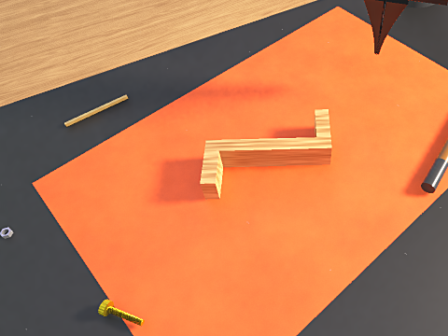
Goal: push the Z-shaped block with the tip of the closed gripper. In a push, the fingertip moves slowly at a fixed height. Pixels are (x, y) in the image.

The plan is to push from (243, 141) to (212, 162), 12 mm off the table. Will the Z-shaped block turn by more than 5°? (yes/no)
yes
